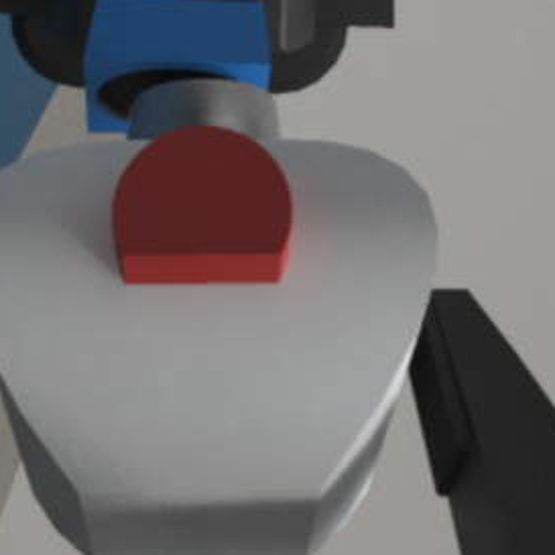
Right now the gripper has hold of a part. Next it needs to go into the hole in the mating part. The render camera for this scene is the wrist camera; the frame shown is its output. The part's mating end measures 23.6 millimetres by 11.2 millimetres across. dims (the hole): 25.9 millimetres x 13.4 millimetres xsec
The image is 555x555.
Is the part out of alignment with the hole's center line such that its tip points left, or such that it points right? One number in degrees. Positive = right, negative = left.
0

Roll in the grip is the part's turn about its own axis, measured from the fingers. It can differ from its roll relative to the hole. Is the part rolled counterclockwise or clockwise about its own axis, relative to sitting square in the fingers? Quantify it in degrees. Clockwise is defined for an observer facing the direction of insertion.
0 deg

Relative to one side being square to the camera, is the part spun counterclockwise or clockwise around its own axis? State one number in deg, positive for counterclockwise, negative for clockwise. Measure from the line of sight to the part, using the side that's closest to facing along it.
0

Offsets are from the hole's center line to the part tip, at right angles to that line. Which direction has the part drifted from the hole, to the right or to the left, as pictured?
It has drifted to the right.

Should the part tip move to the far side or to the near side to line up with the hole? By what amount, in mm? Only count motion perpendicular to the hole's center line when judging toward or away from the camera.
4.4 mm to the far side

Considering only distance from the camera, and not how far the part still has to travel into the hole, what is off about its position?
It is too close to the camera
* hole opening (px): [176, 99]
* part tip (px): [204, 102]
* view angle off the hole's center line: 50 deg

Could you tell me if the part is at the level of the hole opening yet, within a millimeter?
no
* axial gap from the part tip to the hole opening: 4.1 mm
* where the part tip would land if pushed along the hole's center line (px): [204, 82]
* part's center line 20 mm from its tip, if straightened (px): [203, 227]
